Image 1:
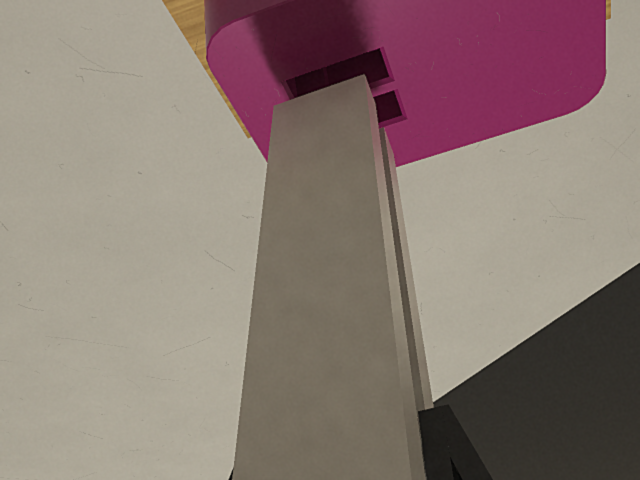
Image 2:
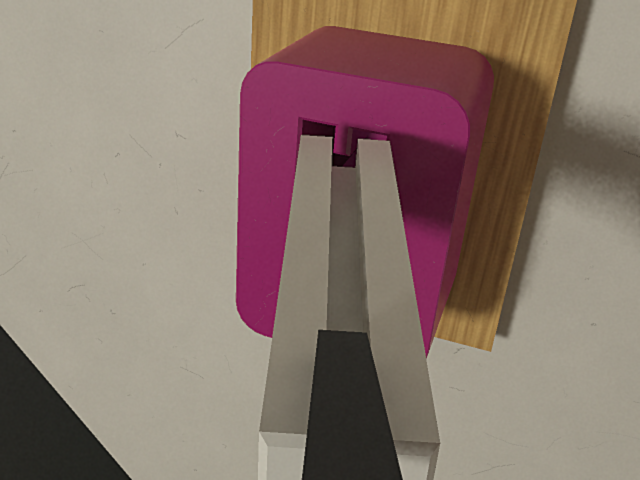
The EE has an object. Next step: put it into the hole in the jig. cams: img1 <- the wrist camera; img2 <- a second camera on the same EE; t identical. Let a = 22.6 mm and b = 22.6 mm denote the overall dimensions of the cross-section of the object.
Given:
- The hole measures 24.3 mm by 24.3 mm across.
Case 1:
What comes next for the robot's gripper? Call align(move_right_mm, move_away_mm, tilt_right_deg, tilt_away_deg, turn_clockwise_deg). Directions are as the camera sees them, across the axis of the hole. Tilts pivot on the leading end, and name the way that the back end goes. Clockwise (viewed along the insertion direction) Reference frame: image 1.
align(4.2, 3.7, 4, 17, 1)
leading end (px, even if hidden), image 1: [334, 128]
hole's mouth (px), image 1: [346, 101]
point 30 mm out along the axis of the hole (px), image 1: [364, 190]
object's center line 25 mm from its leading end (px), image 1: [336, 184]
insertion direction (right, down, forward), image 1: [-0.12, -0.80, 0.58]
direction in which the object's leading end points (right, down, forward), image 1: [0.00, -0.61, 0.79]
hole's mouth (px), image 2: [339, 169]
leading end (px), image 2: [341, 176]
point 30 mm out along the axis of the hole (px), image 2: [302, 213]
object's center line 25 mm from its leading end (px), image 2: [342, 219]
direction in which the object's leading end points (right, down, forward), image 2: [0.03, -0.48, 0.88]
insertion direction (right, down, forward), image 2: [0.33, -0.44, 0.83]
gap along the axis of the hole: 12.0 mm
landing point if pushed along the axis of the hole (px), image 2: [354, 160]
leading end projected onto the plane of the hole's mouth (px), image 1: [328, 94]
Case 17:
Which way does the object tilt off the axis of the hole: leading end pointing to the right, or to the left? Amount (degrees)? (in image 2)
17.6° left
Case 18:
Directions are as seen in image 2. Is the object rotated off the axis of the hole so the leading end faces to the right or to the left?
left
